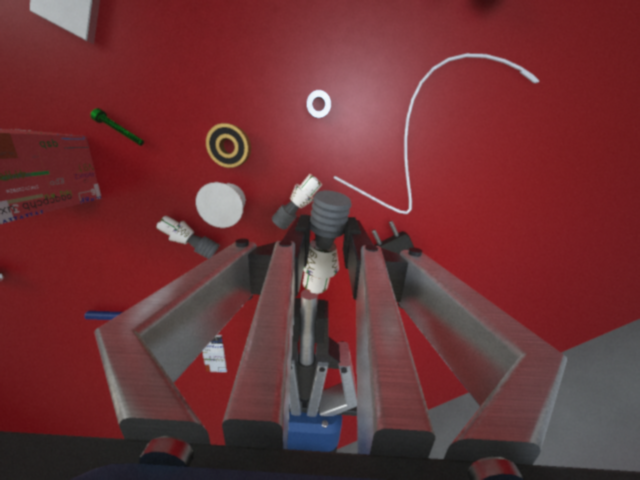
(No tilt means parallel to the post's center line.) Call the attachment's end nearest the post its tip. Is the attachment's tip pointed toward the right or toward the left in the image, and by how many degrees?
Toward the left, 6°

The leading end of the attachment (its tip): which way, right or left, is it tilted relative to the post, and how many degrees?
Left, 6°

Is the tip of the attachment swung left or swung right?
It's swung left.

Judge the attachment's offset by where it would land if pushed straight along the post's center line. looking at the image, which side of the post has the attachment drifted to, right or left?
right

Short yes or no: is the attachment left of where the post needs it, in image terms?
No

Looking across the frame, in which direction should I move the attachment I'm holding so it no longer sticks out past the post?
To the left.

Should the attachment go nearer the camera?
No

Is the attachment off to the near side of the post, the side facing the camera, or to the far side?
near

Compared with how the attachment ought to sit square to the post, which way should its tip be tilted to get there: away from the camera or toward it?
Toward it

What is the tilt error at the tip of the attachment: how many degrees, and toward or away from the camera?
7° away from the camera
